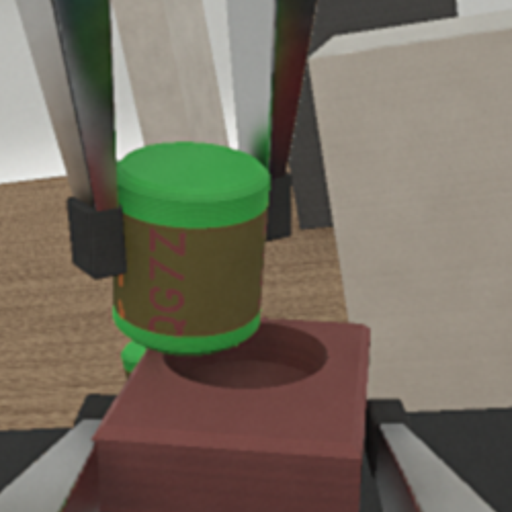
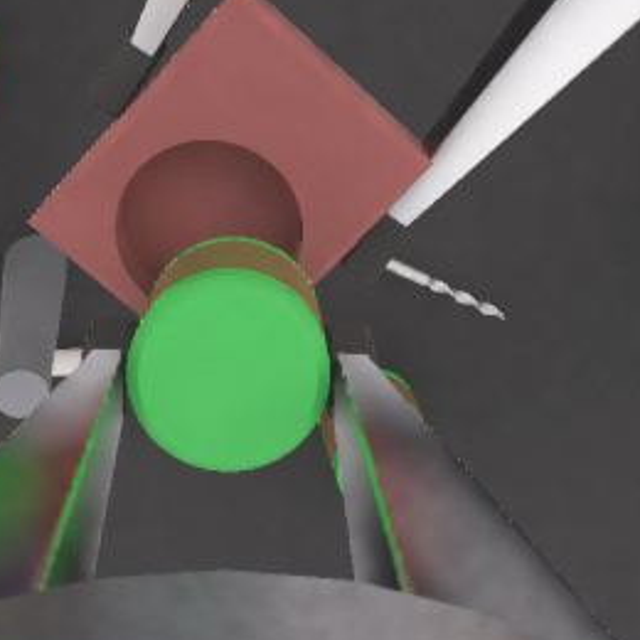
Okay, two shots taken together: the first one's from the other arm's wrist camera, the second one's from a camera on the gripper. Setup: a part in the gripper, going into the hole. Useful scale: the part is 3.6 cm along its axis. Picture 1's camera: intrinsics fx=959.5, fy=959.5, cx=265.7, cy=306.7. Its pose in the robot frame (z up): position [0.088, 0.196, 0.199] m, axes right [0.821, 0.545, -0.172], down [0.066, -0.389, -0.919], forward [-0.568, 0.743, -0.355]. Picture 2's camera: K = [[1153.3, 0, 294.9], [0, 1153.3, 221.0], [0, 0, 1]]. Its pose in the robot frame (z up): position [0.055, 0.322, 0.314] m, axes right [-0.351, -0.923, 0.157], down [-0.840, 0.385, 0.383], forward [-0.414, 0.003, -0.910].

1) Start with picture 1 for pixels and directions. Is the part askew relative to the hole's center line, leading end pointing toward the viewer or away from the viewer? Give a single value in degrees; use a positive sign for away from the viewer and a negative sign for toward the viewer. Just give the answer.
6.3

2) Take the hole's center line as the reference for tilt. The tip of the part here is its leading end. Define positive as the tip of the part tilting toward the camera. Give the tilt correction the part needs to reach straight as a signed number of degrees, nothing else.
6.3
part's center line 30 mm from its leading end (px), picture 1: [190, 193]

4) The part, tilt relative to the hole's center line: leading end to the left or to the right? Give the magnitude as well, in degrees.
left, 2.6 degrees

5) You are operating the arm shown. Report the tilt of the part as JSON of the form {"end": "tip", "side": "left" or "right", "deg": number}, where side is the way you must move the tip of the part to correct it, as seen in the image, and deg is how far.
{"end": "tip", "side": "right", "deg": 2.6}
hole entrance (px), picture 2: [208, 231]
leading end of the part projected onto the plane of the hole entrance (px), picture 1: [187, 331]
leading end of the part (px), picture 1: [186, 323]

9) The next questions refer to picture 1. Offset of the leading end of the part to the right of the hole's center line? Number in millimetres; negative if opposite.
-12

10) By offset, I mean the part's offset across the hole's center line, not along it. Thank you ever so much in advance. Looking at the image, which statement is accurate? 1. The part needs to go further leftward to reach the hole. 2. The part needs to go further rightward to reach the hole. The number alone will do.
2
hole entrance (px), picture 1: [245, 352]
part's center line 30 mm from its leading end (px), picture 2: [229, 366]
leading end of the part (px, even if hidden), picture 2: [233, 319]

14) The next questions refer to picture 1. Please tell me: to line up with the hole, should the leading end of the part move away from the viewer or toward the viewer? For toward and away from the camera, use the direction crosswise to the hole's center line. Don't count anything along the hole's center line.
toward

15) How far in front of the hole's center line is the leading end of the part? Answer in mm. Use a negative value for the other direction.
-11
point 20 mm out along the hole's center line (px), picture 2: [201, 267]
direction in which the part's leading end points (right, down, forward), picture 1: [-0.06, 0.89, 0.46]
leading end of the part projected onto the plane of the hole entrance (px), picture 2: [234, 315]

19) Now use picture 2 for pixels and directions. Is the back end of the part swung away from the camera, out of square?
No

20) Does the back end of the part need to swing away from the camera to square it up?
Yes
